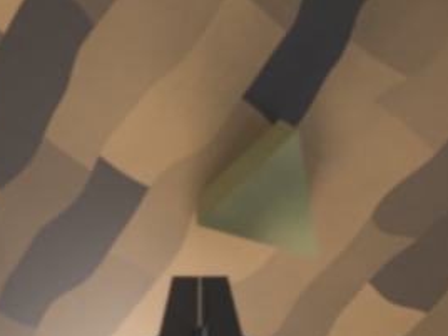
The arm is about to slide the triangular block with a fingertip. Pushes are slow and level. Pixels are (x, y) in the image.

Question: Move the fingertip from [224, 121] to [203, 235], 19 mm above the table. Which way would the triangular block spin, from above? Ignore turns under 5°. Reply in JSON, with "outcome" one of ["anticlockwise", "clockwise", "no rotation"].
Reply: {"outcome": "anticlockwise"}
